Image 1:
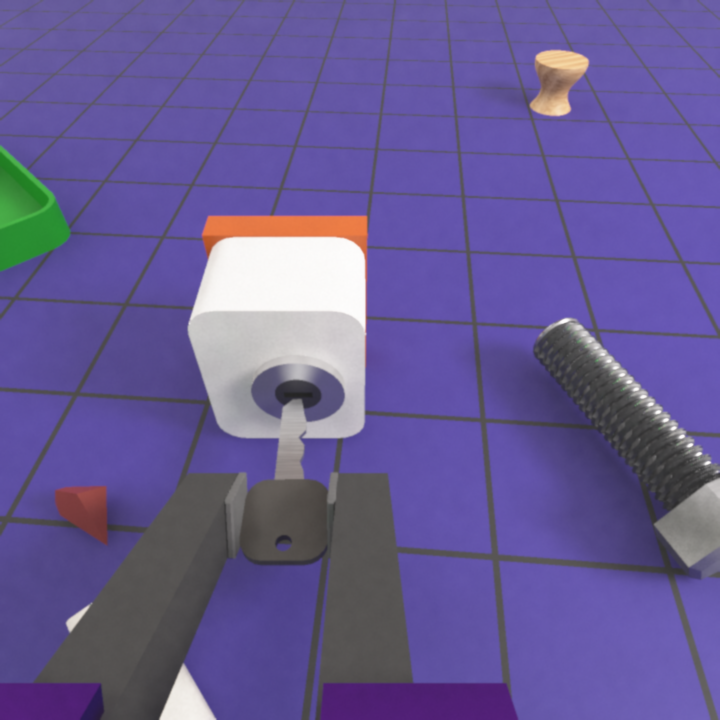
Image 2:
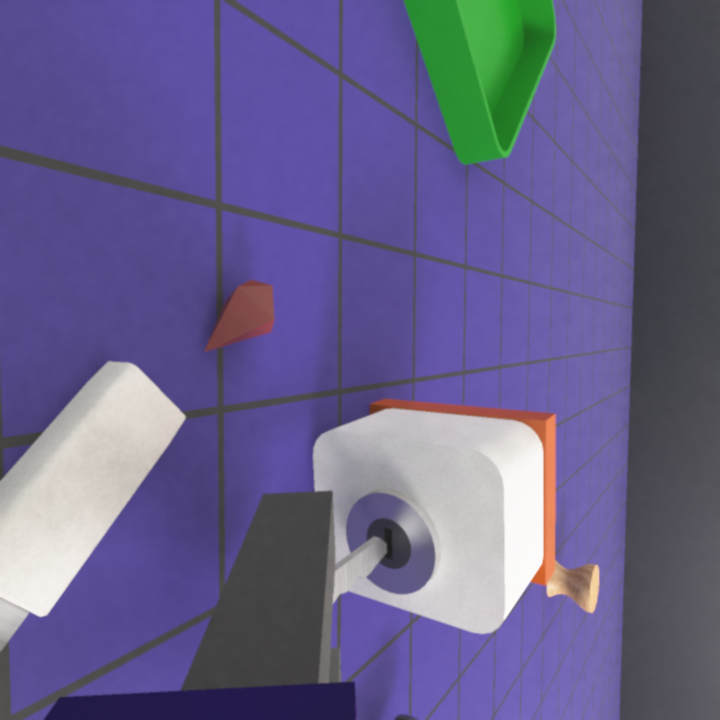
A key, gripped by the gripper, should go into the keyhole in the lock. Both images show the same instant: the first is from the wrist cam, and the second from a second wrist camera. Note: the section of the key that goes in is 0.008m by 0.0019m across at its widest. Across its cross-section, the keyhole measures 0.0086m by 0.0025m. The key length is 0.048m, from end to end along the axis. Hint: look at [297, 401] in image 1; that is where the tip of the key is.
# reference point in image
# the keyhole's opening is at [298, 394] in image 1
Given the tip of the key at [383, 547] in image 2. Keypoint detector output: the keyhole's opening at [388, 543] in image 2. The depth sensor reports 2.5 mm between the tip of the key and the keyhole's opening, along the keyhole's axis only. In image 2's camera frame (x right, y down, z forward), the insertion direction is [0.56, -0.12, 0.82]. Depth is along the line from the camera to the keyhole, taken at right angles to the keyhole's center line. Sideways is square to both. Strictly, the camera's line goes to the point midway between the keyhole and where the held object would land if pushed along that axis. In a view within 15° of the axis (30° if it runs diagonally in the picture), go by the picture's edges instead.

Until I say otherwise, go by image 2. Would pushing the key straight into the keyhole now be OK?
Yes. It's lined up and straight, so push it straight in.
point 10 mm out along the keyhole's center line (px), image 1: [295, 422]
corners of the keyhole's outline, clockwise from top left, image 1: [283, 392], [312, 392], [312, 397], [284, 397]
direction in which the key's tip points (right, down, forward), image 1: [0.00, -0.74, 0.67]
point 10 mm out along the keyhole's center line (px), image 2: [368, 559]
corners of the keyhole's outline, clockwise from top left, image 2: [383, 527], [391, 529], [392, 559], [384, 557]
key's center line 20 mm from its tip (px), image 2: [338, 581]
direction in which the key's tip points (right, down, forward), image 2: [0.56, -0.12, 0.82]
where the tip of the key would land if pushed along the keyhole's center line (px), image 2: [388, 543]
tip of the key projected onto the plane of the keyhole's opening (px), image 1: [298, 394]
